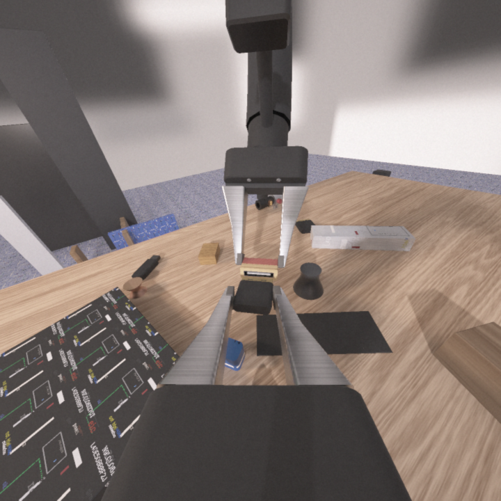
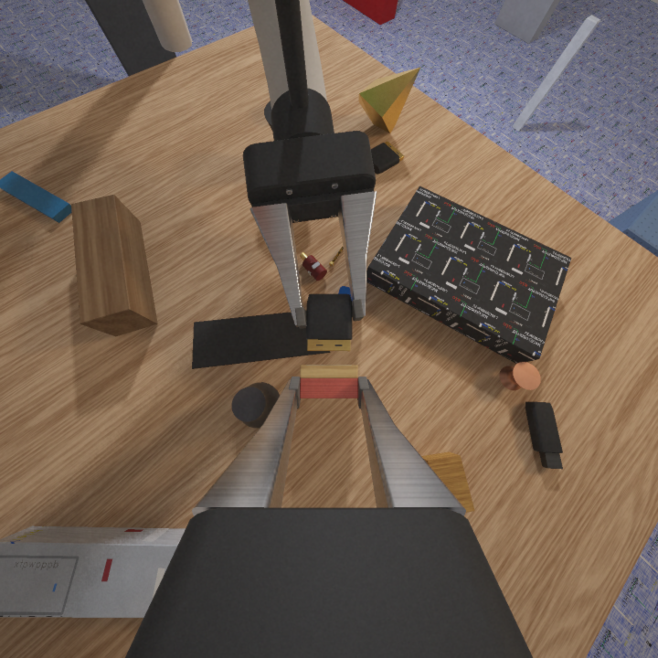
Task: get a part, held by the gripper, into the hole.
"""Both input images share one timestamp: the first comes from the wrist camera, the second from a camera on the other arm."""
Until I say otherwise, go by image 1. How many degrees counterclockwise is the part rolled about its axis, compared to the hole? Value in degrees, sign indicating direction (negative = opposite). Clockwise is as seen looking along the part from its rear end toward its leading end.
0
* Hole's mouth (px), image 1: (258, 274)
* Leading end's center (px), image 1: (257, 279)
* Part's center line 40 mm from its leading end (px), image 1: (251, 306)
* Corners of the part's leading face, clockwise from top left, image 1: (242, 276), (272, 278), (272, 283), (242, 280)
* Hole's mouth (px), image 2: (328, 364)
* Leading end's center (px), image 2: (328, 350)
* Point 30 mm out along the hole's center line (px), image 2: (328, 326)
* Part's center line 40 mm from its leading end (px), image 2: (329, 300)
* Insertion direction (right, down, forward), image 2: [0.00, 0.99, -0.15]
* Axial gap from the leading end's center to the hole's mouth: 10.8 mm
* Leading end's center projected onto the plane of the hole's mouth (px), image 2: (328, 364)
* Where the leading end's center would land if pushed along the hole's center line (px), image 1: (258, 274)
